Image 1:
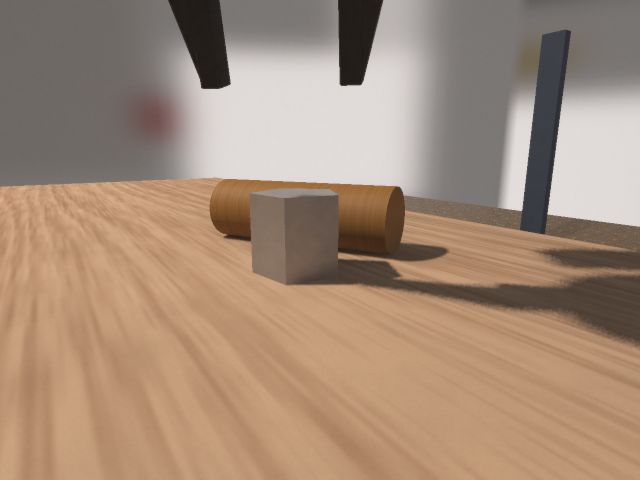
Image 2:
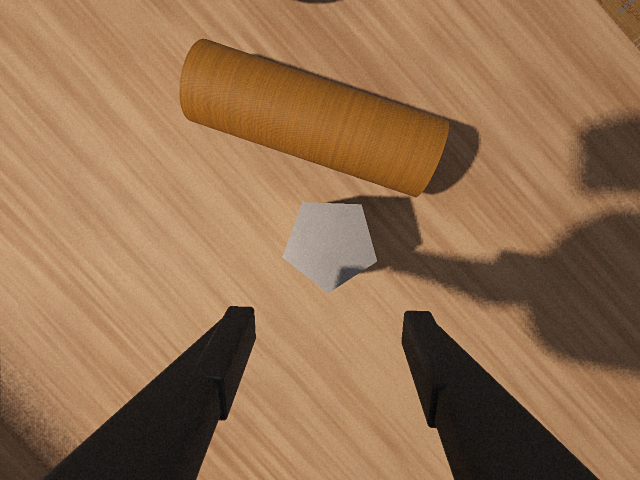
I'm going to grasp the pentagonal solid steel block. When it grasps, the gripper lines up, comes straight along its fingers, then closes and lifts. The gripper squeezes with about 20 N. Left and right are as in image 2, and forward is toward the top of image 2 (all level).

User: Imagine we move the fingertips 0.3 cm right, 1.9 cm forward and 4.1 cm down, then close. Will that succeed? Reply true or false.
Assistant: false

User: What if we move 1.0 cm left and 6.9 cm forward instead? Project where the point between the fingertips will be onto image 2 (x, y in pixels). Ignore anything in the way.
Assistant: (297, 114)

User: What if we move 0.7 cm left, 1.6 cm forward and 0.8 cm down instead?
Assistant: (309, 274)
